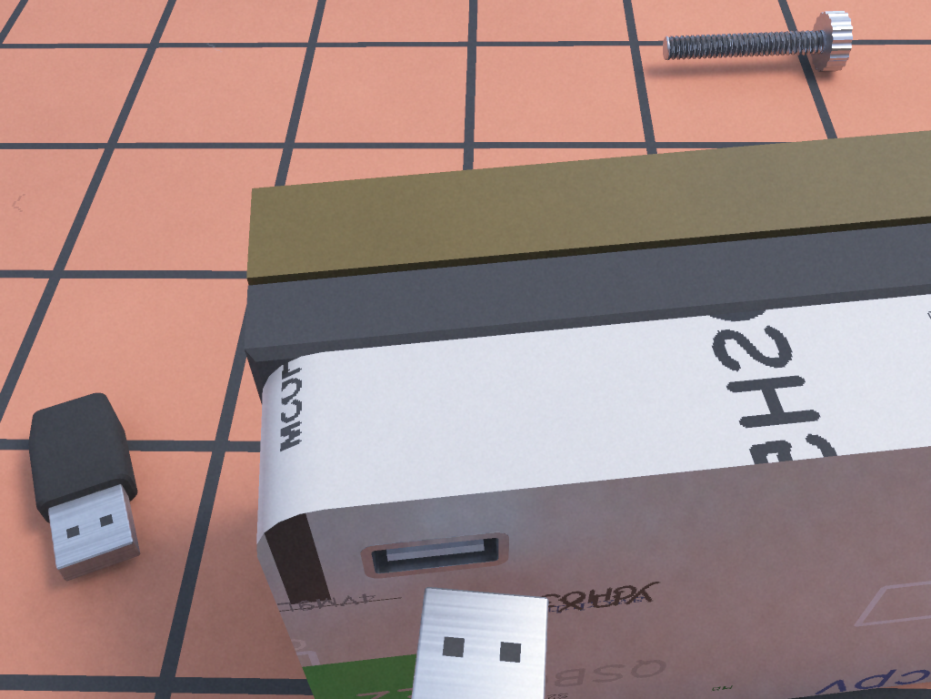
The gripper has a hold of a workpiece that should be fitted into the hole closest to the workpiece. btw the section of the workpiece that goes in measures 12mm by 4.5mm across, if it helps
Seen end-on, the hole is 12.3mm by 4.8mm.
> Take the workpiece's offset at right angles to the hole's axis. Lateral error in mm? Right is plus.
4.4 mm
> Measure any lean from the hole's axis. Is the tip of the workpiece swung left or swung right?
It's swung right.
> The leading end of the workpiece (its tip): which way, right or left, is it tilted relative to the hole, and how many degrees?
Right, 11.5°
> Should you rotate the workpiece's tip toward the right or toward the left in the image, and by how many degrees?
Toward the left, 11.5°
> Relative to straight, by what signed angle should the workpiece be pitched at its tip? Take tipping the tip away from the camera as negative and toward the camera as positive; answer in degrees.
-2.5°
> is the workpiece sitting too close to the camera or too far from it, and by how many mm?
too far from the camera, 3.4 mm
